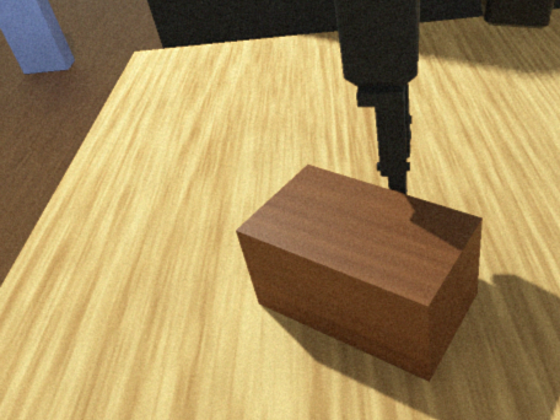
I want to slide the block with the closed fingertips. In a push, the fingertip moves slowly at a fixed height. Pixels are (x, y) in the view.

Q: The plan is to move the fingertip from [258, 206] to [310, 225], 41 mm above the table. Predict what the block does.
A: It slides along with almost no turn.

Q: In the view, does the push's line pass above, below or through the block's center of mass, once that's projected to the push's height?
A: Through it

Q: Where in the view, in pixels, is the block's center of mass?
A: [363, 263]
